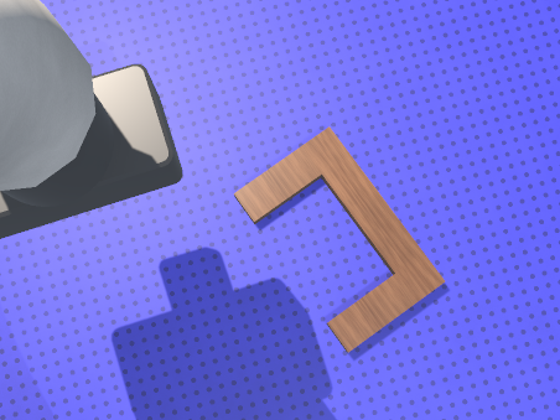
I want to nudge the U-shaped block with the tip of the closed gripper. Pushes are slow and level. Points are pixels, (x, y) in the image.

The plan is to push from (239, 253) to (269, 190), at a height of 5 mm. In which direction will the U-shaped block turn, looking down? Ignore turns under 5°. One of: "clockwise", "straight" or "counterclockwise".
clockwise
